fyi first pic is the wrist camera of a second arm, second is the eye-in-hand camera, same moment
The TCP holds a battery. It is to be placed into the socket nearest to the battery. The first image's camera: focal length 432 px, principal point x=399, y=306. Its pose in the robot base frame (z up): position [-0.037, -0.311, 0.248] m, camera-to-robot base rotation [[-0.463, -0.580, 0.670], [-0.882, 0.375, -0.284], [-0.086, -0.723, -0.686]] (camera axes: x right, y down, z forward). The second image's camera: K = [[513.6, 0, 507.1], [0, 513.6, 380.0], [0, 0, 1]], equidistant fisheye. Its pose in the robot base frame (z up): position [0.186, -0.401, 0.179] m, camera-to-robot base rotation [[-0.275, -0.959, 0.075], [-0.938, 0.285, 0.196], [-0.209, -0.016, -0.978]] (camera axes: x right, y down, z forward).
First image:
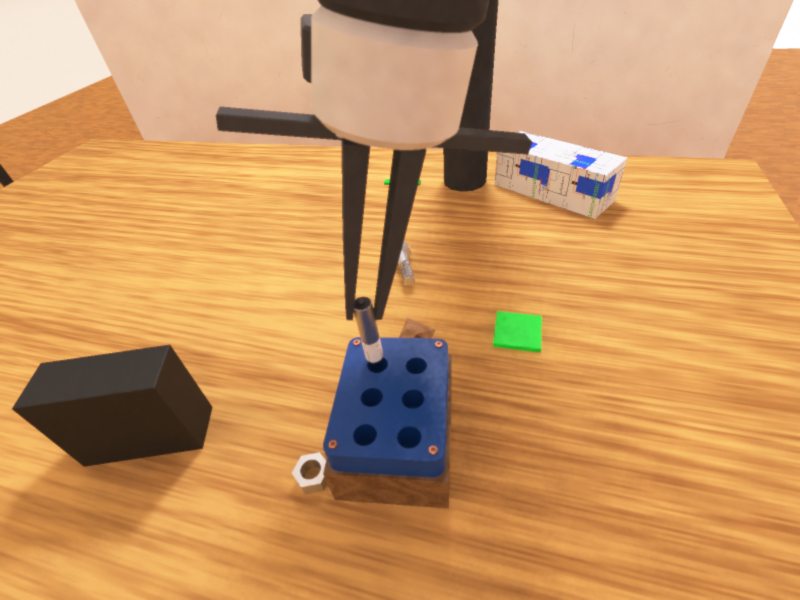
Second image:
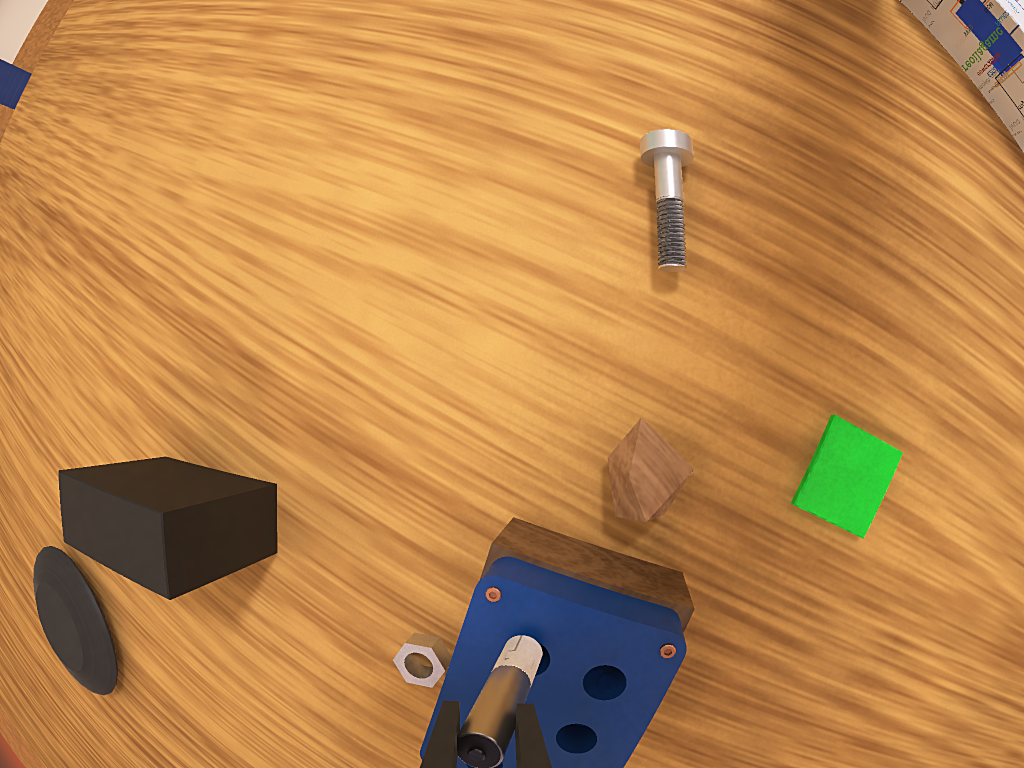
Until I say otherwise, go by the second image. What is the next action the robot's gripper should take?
Shift the battery 2 mm right and 4 mm to the far side. Then guide it straight in.
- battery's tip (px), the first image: x=374, y=355
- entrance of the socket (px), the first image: x=377, y=364
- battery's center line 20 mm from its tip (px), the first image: x=369, y=333
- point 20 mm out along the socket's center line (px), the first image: x=373, y=341
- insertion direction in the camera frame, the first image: [0.09, 0.72, 0.69]
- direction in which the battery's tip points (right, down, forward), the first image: [0.11, 0.70, 0.71]
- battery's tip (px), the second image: x=523, y=650
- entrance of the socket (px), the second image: x=528, y=658
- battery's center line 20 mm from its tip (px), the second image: x=506, y=690
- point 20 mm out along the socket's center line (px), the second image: x=514, y=696
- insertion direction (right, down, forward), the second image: [0.21, 0.02, 0.98]
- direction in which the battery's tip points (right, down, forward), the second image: [0.24, -0.01, 0.97]
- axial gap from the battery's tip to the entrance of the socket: 3 mm
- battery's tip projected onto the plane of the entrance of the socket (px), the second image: x=525, y=645
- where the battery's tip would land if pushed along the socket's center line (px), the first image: x=375, y=359
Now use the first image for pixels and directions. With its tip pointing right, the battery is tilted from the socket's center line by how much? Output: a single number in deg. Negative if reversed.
+1.5
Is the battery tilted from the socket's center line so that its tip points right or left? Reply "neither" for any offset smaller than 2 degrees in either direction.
neither
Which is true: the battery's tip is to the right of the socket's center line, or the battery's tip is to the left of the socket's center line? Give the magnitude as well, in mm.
1 mm left
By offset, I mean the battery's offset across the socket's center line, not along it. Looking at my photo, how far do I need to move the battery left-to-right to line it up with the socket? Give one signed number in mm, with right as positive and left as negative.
+1 mm
